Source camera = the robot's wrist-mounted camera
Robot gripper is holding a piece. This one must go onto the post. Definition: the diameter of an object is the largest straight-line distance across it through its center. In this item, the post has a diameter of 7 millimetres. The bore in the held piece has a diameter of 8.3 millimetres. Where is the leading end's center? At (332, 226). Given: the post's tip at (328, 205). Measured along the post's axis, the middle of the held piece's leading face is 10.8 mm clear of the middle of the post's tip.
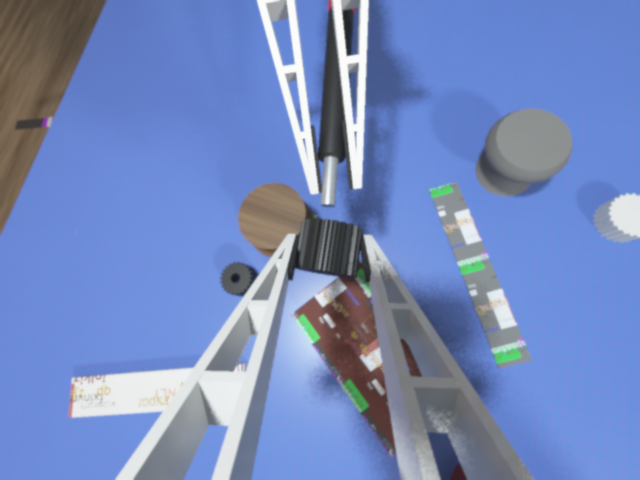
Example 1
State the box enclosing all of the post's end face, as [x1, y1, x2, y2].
[320, 203, 335, 207]
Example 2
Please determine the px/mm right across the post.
2.1
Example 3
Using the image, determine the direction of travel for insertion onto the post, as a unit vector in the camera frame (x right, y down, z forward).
[0.07, -0.99, 0.14]
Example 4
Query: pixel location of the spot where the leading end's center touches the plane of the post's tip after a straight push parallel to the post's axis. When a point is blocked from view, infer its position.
(333, 203)
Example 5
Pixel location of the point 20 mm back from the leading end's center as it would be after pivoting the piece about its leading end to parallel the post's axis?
(329, 271)
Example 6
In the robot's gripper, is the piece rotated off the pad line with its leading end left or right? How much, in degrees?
right, 8°
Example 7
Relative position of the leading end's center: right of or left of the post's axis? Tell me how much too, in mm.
right, 2.5 mm
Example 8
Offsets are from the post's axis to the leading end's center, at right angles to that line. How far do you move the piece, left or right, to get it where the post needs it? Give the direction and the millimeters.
2.5 mm left
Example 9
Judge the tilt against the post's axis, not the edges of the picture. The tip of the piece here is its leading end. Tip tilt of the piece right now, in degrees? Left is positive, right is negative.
-5°
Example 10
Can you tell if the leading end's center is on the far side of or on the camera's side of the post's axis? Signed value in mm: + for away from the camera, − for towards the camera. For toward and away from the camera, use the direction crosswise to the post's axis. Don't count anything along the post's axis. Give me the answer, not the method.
-5.3
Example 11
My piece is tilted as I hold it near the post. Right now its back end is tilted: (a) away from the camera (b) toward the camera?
b
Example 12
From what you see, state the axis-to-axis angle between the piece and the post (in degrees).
5°
